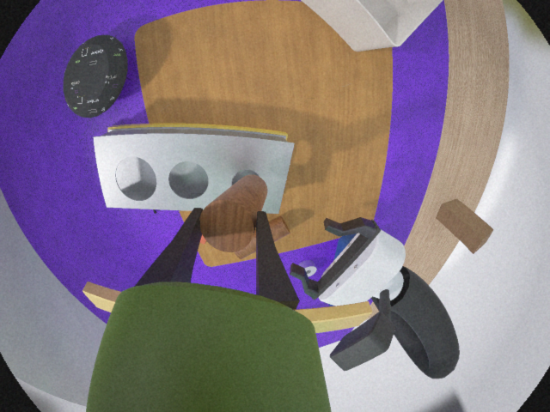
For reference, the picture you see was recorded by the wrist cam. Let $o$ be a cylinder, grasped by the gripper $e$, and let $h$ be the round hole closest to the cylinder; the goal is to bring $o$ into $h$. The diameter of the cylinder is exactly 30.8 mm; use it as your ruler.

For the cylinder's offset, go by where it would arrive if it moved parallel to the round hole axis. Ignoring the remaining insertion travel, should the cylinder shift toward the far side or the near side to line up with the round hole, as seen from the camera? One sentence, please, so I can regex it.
It should shift toward the far side.
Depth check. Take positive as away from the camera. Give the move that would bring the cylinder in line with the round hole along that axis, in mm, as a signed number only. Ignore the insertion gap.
+5.2
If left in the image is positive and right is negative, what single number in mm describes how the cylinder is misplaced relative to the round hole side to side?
-3.7 mm
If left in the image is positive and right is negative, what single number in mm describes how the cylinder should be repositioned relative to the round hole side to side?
+3.7 mm
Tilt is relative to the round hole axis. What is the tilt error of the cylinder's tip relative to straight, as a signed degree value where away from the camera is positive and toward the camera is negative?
+18.2°
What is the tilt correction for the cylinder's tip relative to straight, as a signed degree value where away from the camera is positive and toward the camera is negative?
-18.2°
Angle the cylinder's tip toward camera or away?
toward
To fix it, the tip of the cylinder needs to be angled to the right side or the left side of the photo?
It needs to be angled to the left side.
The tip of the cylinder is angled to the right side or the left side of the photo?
It is angled to the right side.
